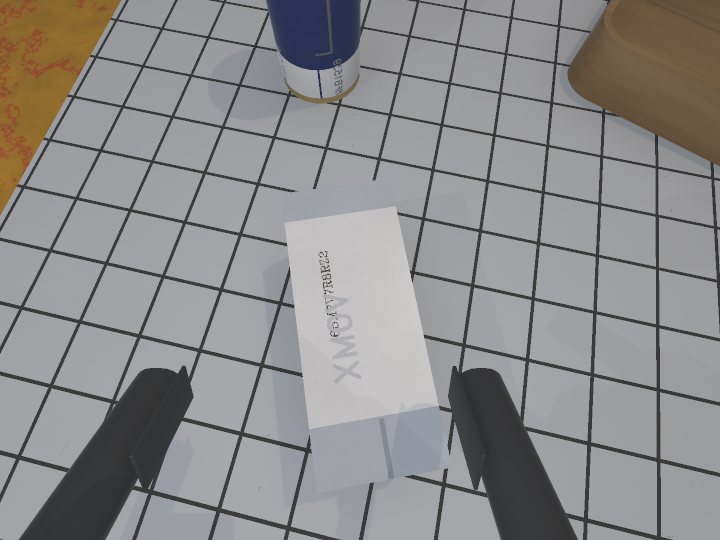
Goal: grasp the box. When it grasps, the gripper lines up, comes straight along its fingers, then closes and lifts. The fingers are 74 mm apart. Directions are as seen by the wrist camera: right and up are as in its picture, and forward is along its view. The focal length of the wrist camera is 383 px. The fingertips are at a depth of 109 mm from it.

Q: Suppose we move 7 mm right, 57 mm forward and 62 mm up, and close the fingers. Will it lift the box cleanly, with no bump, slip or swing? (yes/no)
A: yes

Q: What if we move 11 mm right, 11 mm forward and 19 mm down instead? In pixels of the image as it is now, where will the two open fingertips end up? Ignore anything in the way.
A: [240, 431] and [476, 431]

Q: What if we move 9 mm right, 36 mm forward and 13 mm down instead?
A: [255, 387] and [450, 387]
